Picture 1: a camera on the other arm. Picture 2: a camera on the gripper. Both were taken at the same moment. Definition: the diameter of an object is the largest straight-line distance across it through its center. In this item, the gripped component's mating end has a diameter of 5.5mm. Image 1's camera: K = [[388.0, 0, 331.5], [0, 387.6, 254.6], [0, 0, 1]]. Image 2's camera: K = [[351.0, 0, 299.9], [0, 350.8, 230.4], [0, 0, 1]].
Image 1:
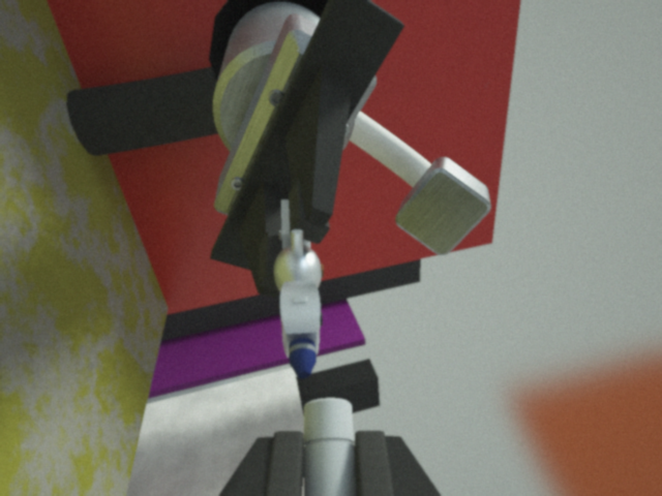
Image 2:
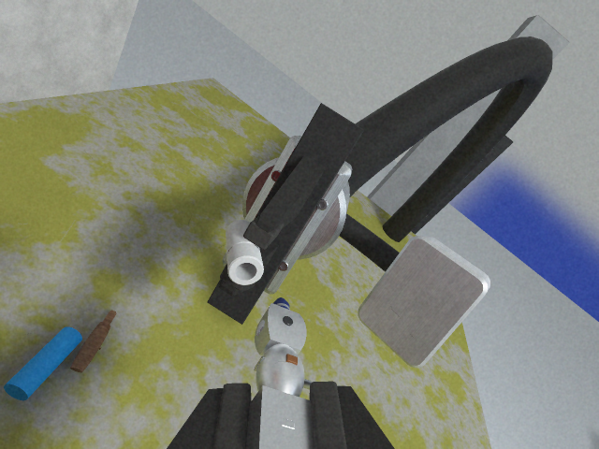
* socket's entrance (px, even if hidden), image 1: [327, 405]
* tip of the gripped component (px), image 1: [303, 375]
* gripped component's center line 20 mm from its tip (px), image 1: [299, 296]
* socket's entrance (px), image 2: [246, 271]
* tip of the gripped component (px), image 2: [280, 300]
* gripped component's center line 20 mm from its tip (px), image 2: [280, 350]
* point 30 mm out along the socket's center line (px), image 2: [256, 350]
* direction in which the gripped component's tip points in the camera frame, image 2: [-0.05, -0.47, 0.88]
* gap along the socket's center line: 1.8 mm
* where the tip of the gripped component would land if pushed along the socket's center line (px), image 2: [279, 297]
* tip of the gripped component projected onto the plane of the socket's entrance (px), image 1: [303, 384]
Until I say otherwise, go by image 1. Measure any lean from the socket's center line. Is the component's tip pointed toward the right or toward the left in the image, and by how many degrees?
Toward the right, 3°
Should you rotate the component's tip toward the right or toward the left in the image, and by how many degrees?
Toward the left, 3°
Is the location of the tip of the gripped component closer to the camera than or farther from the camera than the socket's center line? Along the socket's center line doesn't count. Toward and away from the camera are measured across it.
closer
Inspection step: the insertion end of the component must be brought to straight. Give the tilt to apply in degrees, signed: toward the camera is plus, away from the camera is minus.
-9°
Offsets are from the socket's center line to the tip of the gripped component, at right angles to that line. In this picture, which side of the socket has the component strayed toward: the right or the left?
It has strayed toward the left.
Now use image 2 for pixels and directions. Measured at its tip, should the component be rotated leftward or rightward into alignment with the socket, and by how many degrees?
Leftward, 9°
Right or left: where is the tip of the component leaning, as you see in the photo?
right
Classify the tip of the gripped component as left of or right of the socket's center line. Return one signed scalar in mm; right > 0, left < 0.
8.4
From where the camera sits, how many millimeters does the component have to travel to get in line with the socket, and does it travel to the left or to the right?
8.4 mm, to the left
